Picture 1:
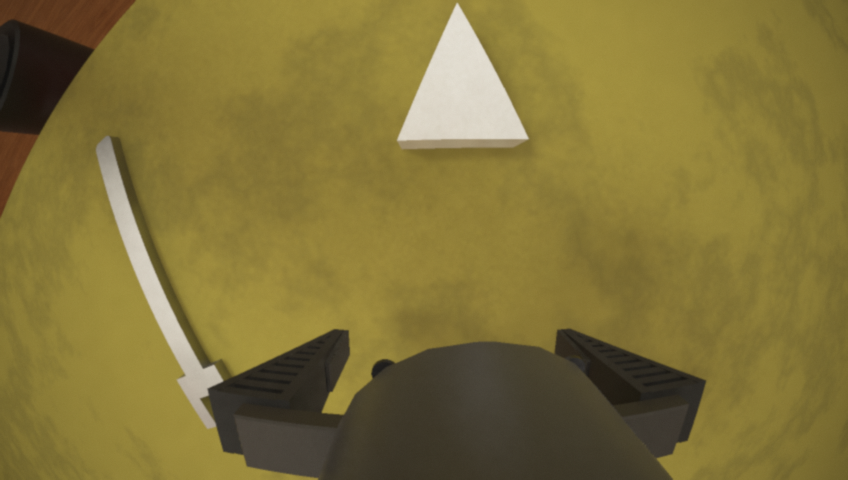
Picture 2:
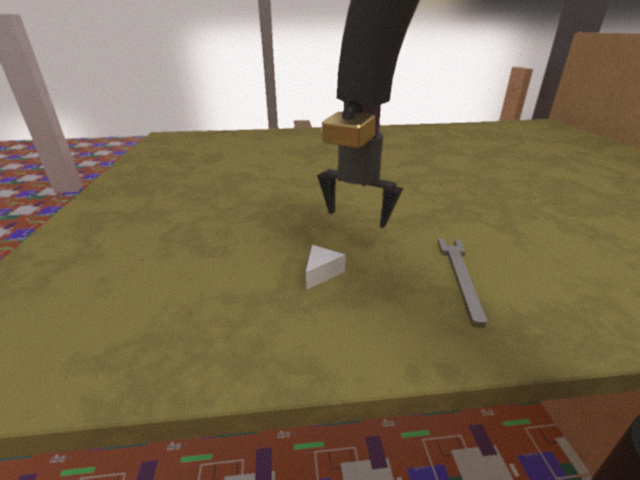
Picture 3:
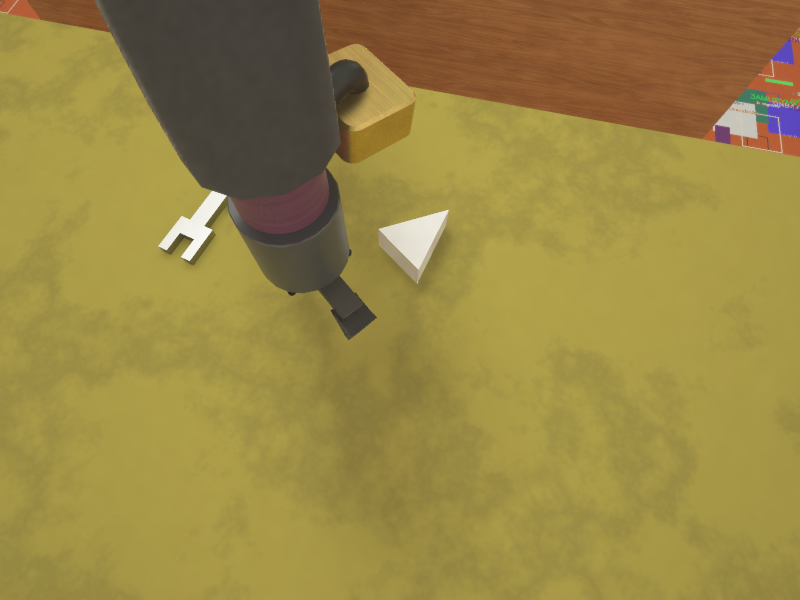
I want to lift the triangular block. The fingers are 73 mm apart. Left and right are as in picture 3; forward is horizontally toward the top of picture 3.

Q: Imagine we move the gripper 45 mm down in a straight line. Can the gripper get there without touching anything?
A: No
